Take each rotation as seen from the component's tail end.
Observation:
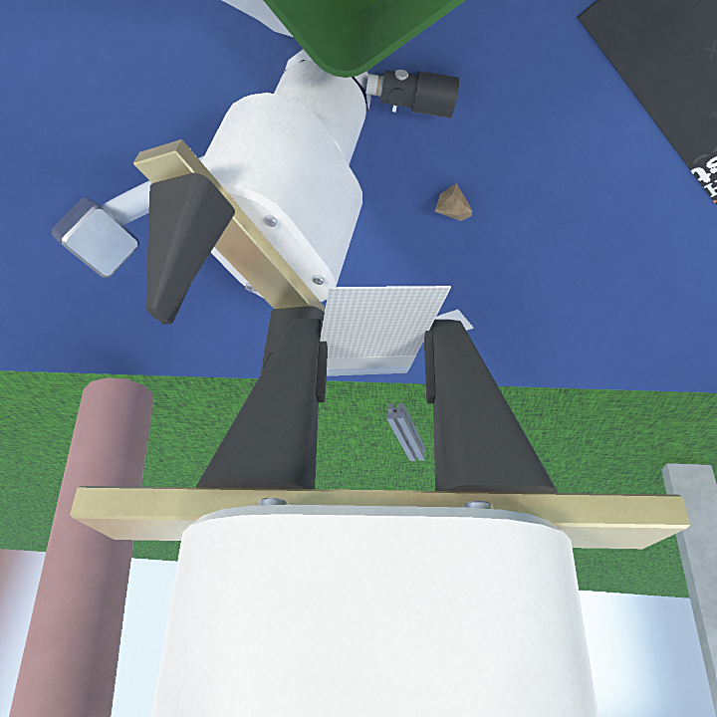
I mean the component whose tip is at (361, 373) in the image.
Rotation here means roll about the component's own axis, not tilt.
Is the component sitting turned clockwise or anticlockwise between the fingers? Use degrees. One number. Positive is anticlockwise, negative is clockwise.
7
